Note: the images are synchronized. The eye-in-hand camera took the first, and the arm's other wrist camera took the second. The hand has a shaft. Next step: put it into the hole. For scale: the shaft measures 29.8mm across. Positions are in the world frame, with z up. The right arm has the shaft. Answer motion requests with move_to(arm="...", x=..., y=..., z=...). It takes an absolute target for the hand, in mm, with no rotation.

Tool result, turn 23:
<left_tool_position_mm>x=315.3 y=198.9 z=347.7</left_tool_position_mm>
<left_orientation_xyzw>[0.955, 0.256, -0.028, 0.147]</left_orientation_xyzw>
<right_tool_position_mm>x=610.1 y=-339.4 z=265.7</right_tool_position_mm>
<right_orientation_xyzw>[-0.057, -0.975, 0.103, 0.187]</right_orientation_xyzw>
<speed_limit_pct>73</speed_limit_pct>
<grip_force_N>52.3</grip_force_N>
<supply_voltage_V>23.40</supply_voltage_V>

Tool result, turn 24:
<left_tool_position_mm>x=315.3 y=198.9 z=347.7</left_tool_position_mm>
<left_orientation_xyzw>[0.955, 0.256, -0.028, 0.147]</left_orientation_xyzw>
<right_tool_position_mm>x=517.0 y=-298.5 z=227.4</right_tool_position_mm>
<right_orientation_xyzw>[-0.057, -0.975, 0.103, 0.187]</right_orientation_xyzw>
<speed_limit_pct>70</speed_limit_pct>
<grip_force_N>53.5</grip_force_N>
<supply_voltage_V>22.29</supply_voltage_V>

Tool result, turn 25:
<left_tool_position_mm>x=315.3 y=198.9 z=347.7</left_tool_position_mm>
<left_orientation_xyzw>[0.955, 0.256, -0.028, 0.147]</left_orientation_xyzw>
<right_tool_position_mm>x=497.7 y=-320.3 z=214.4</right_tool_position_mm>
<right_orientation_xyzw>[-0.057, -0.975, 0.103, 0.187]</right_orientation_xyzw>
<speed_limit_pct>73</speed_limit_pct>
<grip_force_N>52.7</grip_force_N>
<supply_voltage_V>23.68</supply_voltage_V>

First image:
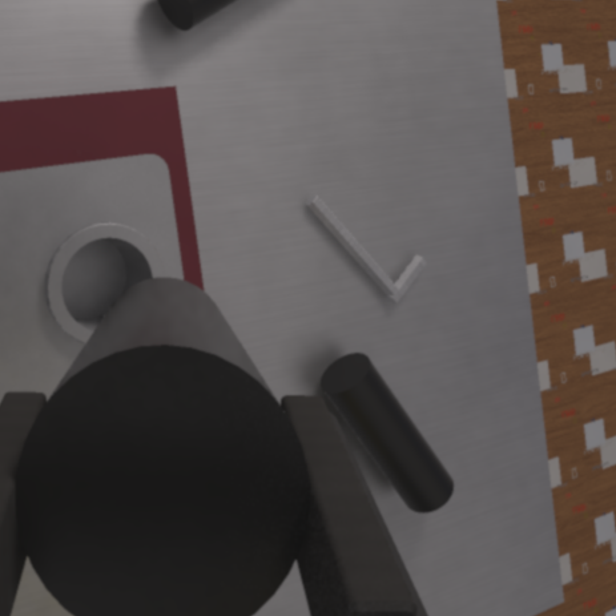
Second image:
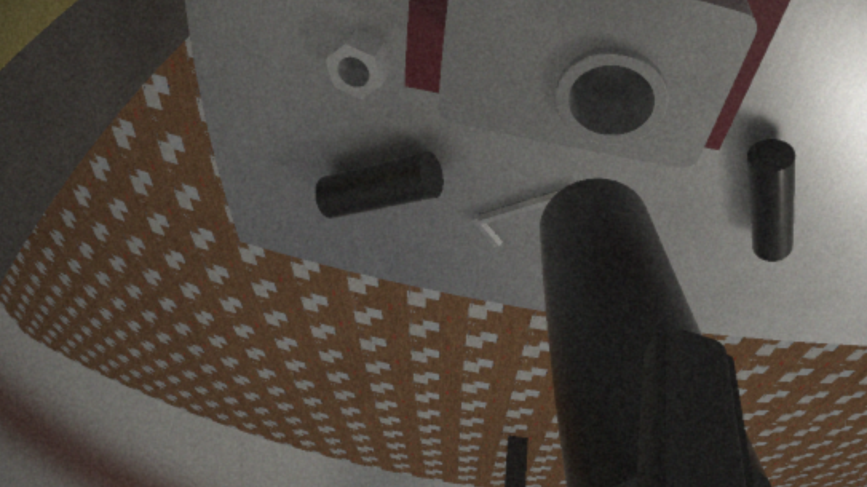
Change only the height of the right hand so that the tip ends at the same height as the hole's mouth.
move_to(arm="right", x=497.7, y=-320.3, z=147.4)
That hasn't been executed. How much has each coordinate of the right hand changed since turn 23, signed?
x=-112.4 y=19.1 z=-51.3
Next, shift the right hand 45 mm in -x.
move_to(arm="right", x=452.7, y=-320.3, z=214.4)
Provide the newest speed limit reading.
73%
